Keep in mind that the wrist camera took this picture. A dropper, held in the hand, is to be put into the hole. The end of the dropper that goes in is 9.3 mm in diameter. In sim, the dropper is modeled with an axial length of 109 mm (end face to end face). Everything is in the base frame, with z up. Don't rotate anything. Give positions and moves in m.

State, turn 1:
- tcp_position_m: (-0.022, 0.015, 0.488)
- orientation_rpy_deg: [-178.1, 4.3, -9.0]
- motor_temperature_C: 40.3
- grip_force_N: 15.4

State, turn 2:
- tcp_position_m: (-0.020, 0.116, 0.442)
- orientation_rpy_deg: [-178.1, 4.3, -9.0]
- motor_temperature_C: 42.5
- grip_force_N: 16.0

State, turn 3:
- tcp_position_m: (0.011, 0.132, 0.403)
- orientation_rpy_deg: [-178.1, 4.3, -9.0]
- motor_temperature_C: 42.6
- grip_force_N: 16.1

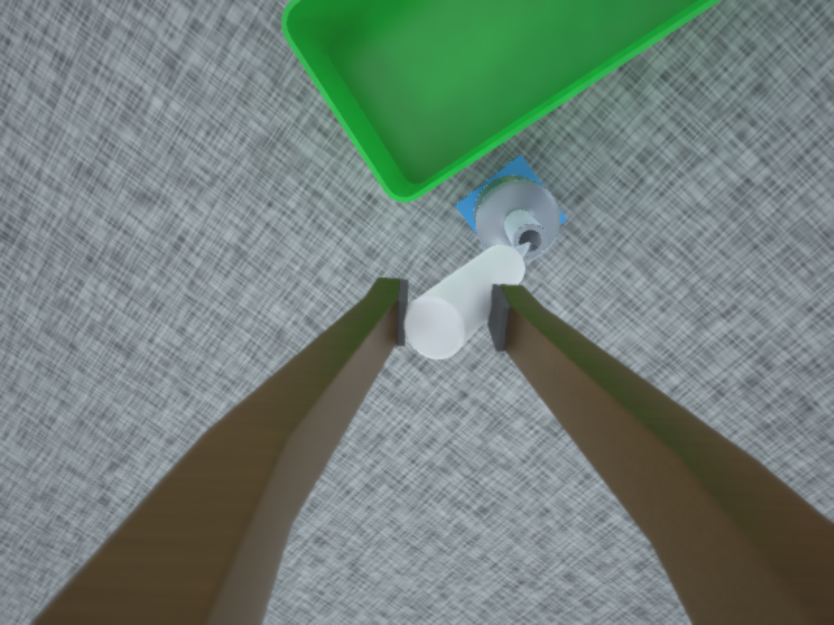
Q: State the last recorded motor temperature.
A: 42.6 C
